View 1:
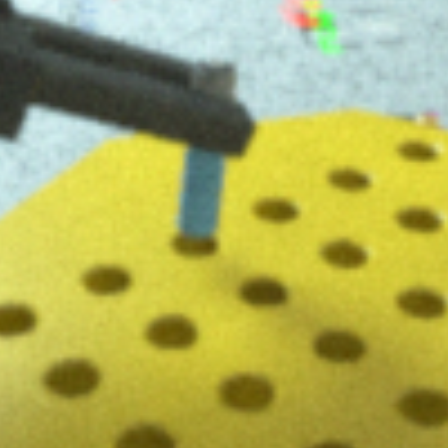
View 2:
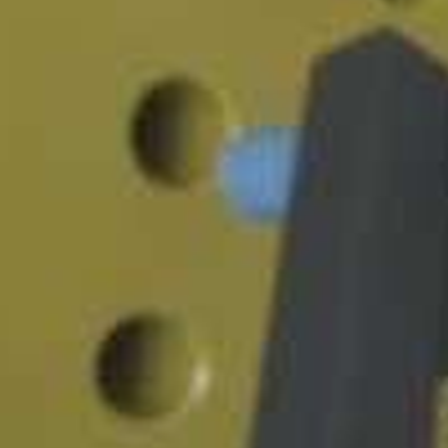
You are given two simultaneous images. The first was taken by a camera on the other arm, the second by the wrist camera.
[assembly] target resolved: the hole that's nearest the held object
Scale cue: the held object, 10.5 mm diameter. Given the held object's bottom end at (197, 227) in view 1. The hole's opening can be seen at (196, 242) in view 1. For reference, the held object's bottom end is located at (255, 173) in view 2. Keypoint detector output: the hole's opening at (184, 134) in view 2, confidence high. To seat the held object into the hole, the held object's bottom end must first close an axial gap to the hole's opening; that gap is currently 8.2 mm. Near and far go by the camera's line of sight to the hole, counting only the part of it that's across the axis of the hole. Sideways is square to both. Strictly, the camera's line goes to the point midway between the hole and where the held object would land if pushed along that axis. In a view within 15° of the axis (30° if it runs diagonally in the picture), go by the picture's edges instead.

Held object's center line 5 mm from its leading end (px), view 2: (283, 173)
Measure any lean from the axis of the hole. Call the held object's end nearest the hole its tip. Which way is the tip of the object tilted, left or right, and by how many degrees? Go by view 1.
Left, 6 degrees
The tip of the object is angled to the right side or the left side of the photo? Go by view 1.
It is angled to the left side.
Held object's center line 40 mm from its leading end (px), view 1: (214, 81)
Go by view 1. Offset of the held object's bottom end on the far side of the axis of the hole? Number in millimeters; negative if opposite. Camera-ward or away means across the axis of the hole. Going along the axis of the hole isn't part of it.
-5.5
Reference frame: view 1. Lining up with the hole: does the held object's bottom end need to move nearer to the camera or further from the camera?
Further
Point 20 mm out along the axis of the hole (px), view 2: (284, 149)
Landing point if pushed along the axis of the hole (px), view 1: (197, 254)
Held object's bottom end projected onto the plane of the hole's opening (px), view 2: (215, 167)
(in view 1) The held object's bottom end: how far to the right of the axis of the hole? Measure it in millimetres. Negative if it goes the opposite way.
0.4
